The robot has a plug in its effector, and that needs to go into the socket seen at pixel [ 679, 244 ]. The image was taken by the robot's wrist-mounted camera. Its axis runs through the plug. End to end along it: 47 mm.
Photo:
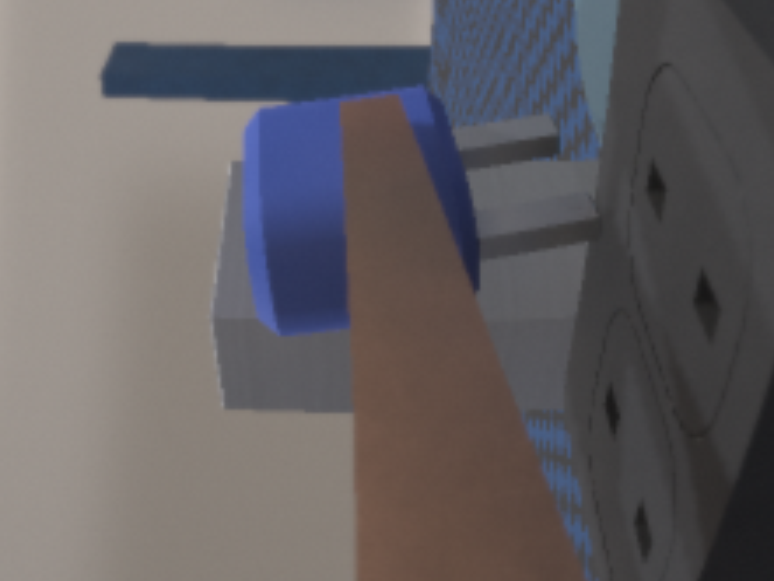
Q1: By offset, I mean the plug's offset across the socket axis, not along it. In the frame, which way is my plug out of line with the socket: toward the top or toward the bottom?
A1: top

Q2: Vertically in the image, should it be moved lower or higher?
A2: Lower

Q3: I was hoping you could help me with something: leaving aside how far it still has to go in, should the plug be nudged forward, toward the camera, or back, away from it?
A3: forward

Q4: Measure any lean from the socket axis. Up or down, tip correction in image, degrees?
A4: Down 8.2°

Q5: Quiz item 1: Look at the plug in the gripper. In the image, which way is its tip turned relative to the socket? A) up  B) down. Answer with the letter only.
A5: A

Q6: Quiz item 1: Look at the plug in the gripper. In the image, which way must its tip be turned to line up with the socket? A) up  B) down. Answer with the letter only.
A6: B
